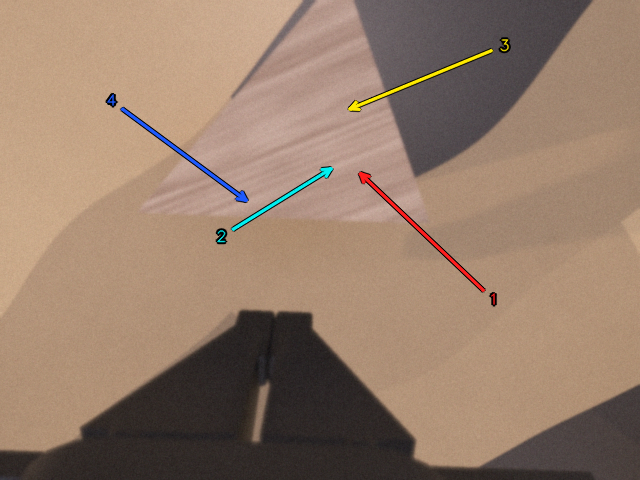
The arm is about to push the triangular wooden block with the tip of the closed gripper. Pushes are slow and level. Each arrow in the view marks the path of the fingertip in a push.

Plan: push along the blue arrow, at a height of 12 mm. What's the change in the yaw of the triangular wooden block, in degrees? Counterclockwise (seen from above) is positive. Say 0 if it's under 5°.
47
